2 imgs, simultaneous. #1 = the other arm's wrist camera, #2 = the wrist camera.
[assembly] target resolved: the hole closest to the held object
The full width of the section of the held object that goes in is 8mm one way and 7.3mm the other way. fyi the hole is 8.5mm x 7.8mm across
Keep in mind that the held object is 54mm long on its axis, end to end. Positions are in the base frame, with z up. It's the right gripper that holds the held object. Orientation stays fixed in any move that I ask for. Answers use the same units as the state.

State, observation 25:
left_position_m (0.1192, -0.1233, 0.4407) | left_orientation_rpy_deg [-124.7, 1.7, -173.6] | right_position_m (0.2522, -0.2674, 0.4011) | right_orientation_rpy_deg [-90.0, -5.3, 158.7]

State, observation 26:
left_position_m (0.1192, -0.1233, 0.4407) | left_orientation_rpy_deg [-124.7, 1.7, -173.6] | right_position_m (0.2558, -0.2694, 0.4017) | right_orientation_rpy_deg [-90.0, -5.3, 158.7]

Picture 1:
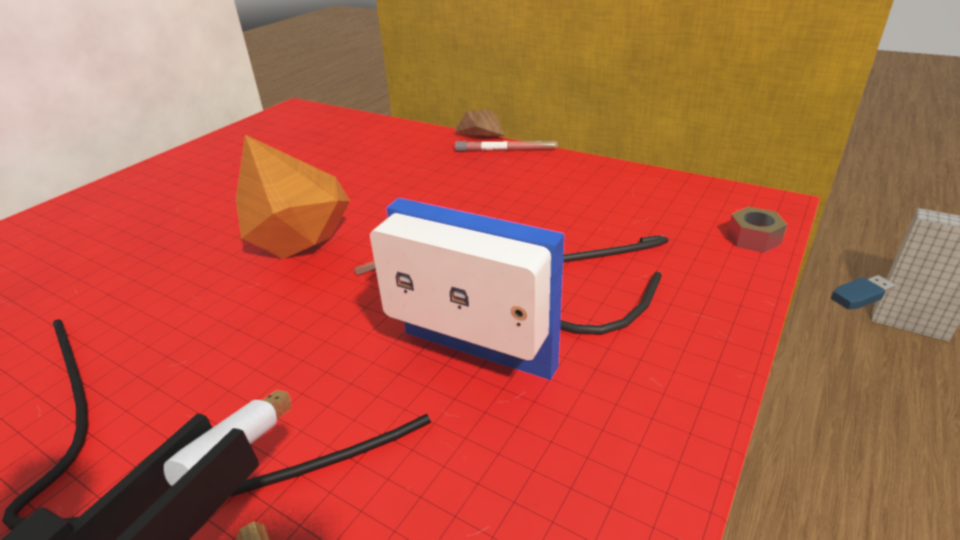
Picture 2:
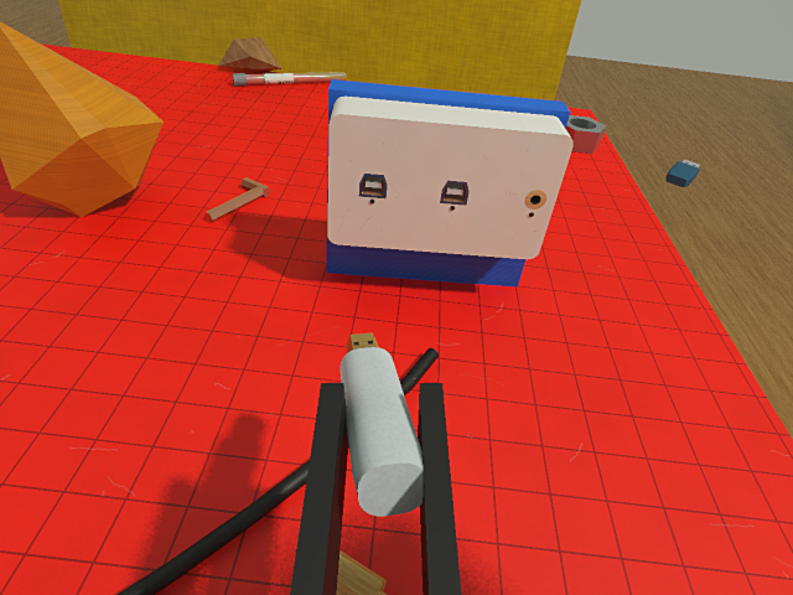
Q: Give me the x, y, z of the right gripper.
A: (0.2558, -0.2694, 0.4017)

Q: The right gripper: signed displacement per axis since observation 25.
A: (0.0036, -0.0020, 0.0006)
